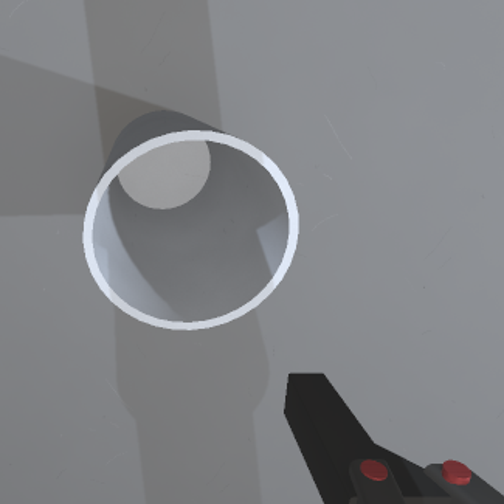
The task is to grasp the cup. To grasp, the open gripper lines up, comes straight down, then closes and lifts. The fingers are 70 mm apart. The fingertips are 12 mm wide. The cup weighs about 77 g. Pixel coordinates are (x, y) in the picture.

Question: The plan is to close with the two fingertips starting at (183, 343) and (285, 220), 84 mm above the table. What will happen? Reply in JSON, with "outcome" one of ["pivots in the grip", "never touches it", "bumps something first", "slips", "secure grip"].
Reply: {"outcome": "bumps something first"}
